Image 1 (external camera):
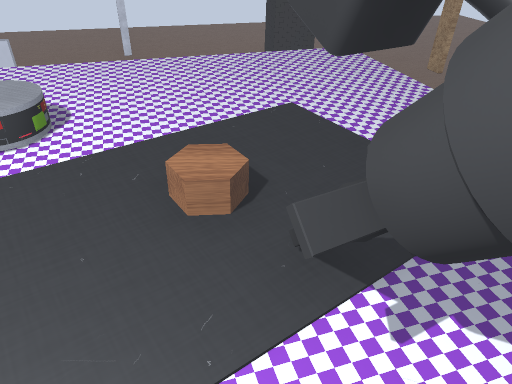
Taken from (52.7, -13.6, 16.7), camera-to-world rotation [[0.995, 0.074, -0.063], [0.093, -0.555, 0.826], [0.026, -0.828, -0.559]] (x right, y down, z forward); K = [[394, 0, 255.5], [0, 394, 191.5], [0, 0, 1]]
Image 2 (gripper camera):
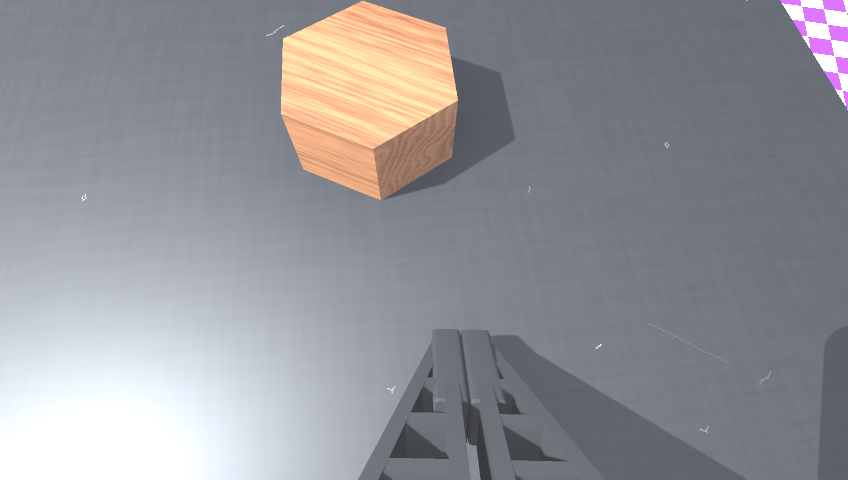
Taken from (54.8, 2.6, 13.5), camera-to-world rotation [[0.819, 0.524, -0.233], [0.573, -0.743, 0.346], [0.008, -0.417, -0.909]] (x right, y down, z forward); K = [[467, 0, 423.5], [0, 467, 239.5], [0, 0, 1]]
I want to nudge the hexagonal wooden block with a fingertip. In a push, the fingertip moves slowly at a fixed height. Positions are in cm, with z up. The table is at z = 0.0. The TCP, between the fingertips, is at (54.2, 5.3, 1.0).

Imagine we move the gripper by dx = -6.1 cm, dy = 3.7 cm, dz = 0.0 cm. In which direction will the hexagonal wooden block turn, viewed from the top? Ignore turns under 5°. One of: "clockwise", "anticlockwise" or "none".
clockwise
